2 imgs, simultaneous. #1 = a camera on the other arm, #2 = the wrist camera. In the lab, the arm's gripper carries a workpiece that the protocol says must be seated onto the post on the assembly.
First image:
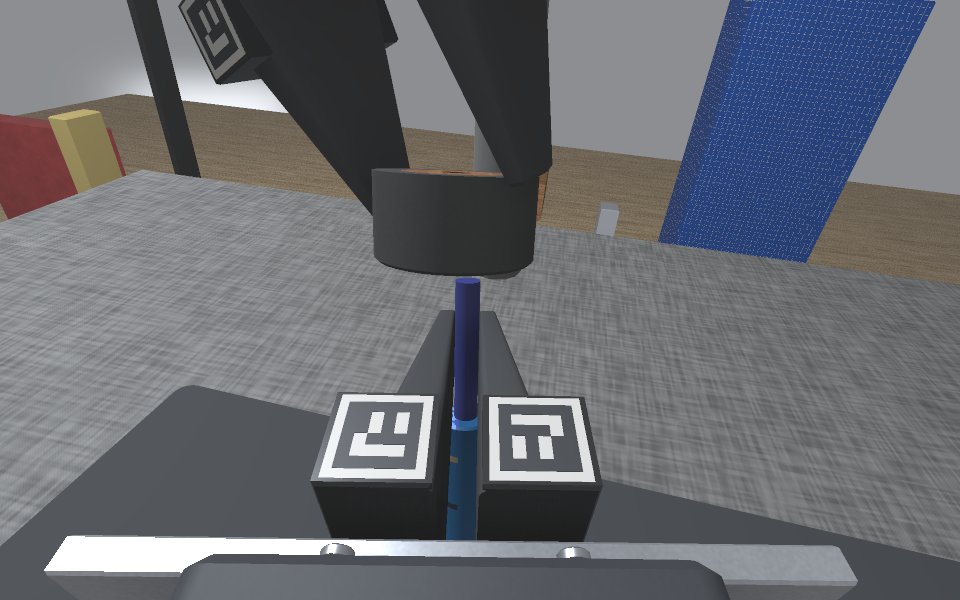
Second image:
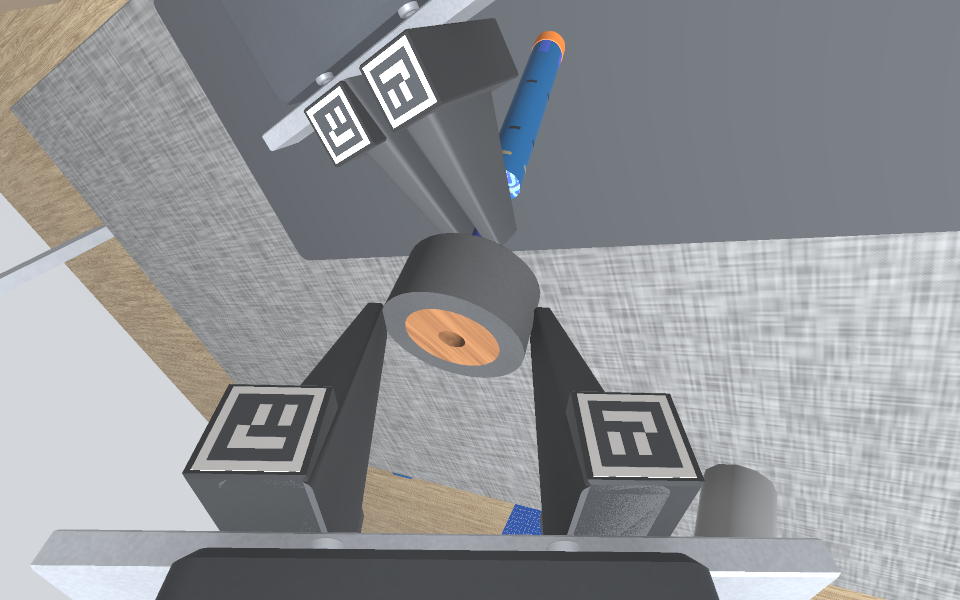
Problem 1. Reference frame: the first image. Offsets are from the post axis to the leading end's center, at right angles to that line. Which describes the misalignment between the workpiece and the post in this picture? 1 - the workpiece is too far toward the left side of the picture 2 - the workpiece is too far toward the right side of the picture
1
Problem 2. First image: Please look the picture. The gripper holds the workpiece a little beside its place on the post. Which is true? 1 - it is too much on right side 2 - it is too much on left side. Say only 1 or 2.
2
